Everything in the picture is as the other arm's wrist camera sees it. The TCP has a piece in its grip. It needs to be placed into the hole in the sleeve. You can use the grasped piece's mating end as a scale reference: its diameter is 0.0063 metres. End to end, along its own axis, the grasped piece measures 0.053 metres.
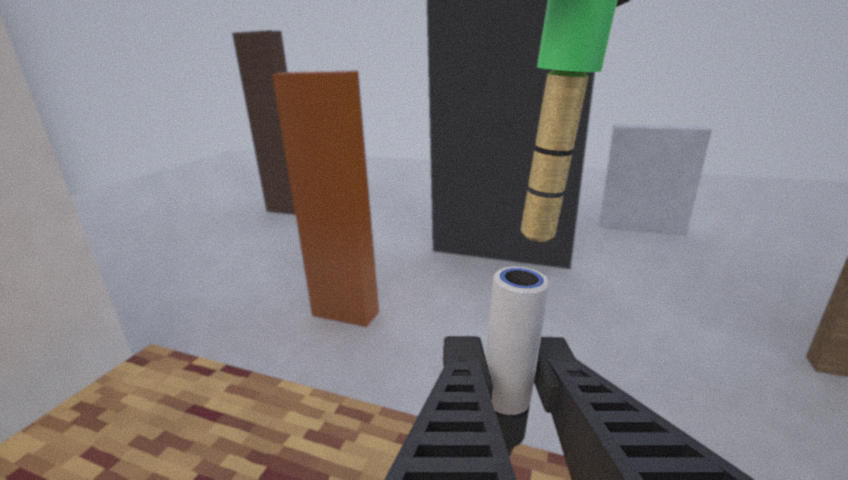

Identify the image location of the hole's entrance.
(521, 277)

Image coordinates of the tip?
(536, 236)

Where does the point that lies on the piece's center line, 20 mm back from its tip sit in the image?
(556, 131)

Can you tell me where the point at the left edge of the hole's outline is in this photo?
(504, 275)

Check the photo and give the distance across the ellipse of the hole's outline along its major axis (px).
35 px

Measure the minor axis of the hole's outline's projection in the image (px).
15 px

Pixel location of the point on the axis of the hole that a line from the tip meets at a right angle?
(527, 234)

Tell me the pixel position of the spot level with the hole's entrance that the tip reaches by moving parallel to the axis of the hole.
(530, 280)

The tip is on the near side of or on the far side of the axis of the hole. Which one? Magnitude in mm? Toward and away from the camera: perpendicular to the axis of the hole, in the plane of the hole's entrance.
0 mm

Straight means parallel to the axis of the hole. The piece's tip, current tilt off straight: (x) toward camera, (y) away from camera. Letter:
y

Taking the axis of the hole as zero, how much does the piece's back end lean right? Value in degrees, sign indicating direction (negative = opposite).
2.5

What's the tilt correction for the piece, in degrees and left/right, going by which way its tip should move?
2.5° right

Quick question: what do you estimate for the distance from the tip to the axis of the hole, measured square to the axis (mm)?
2 mm
